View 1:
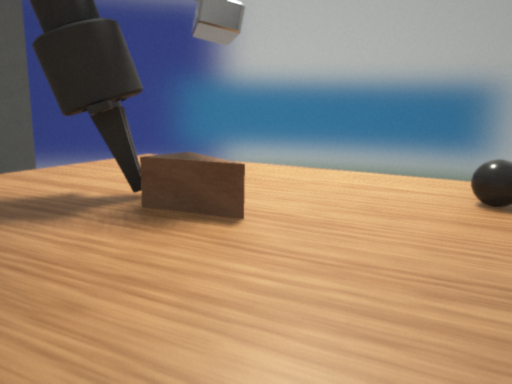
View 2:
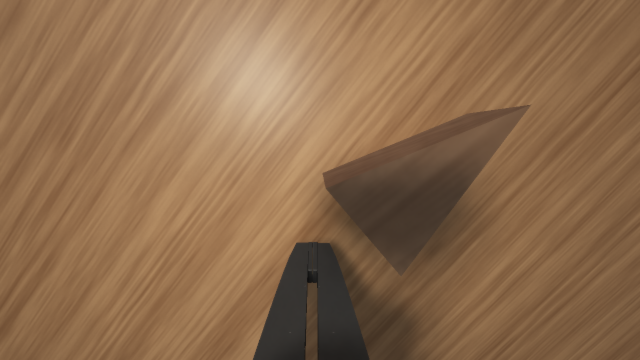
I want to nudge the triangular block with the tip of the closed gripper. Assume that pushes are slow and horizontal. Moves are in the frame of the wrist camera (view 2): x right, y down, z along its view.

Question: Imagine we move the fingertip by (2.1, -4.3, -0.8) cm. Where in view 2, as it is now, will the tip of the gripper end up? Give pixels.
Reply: (350, 174)

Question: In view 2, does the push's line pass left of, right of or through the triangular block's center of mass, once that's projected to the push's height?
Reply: Left of it

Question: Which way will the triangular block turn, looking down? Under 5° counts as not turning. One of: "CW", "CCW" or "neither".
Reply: CW

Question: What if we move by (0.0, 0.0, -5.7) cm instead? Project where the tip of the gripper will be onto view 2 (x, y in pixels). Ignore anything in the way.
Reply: (308, 293)

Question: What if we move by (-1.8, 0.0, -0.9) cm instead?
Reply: (279, 252)

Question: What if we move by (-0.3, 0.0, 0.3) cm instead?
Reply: (307, 246)
